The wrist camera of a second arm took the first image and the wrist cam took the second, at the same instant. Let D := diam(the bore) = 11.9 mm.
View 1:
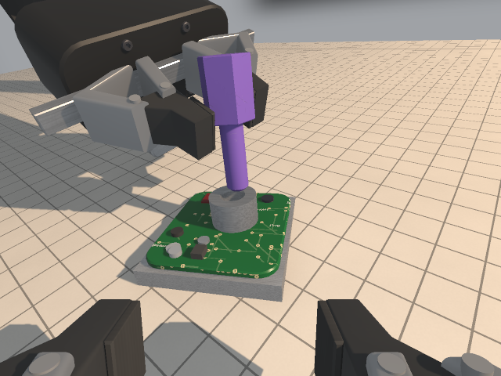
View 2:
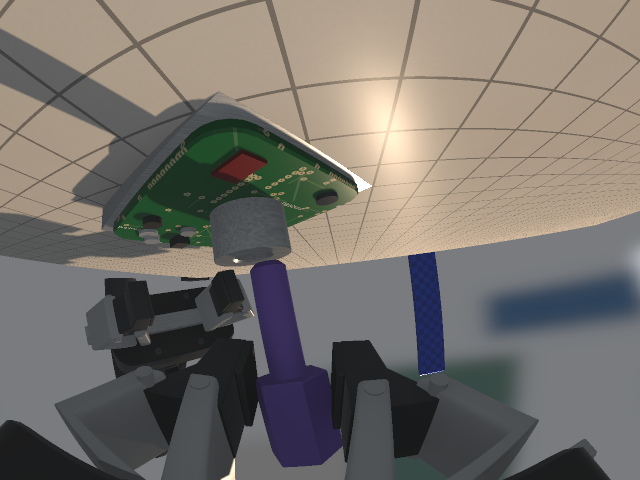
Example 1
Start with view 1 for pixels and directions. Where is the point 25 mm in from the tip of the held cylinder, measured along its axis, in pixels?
[232, 142]

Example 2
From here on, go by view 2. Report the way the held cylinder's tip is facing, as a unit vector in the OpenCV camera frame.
[-0.20, -0.95, 0.23]

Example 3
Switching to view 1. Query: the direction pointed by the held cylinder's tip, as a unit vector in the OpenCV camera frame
[0.08, 0.89, 0.44]

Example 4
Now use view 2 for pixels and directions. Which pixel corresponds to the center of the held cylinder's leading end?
[266, 262]

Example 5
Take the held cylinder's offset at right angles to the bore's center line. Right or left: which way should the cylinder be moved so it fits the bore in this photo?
left

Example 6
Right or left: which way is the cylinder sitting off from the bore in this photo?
right

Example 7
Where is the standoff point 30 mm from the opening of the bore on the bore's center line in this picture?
[270, 352]

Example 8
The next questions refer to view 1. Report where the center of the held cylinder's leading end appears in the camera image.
[238, 188]

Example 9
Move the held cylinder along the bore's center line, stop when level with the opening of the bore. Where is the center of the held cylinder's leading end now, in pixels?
[238, 192]

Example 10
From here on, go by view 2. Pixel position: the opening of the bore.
[253, 257]

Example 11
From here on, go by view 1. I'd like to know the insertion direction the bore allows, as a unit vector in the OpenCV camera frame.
[0.08, 0.89, 0.45]

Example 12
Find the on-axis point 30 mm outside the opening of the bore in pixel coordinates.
[225, 139]

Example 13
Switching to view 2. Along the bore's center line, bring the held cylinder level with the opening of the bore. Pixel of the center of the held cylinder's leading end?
[265, 255]

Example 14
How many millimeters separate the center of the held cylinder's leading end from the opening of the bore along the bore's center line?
2.4 mm

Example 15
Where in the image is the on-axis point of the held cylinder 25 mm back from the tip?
[281, 341]

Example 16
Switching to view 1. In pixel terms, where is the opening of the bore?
[232, 194]

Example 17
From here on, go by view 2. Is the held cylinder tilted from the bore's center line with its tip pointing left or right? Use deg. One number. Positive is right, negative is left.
0

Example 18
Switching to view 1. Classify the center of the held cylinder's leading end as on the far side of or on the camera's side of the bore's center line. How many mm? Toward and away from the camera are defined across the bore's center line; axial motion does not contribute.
2.2 mm to the far side
